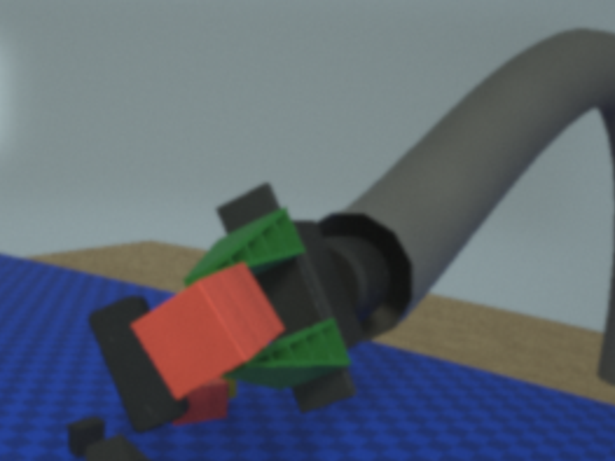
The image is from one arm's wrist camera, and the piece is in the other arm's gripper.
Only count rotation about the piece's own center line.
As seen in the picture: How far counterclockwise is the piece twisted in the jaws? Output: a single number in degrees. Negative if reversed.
7
